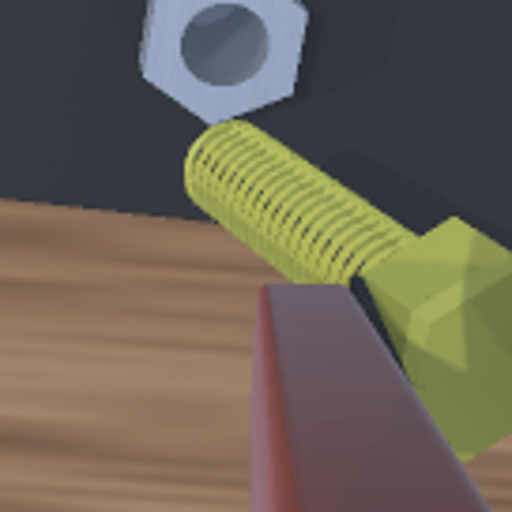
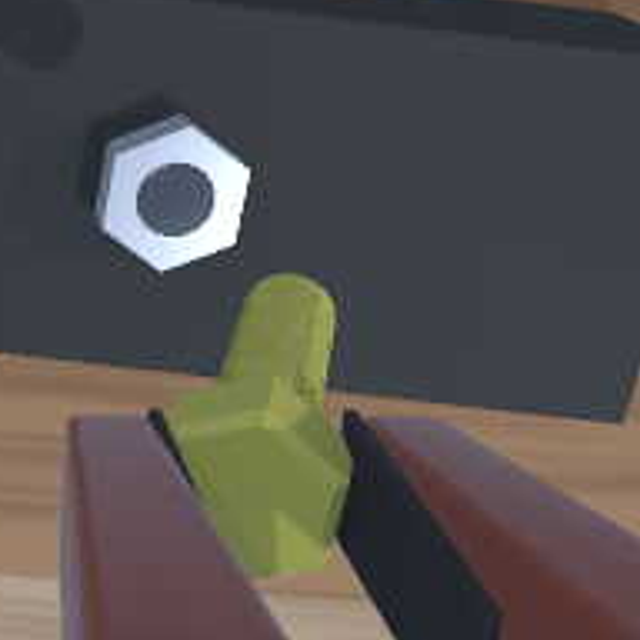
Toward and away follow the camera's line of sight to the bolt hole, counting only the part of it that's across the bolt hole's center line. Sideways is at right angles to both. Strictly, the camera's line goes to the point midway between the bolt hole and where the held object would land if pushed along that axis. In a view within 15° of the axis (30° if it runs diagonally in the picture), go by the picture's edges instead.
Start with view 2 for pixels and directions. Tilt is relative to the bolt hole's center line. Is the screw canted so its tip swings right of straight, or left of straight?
Right
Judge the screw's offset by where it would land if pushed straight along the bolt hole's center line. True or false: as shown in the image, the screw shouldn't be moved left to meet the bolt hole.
False
